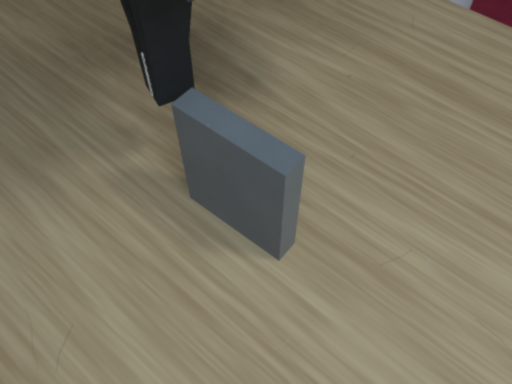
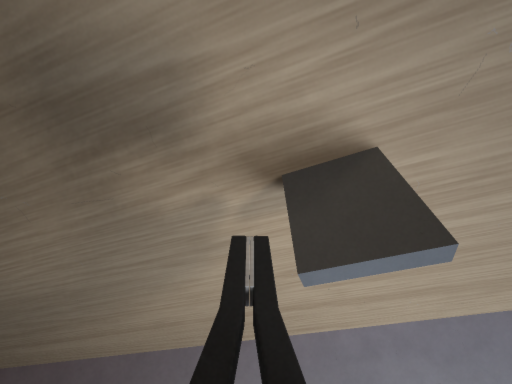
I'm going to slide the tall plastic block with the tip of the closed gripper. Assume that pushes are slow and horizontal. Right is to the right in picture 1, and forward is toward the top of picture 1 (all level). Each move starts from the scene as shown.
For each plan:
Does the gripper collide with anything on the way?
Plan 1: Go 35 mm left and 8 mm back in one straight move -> No.
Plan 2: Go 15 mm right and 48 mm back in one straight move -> Yes.
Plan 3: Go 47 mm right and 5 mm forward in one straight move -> No.
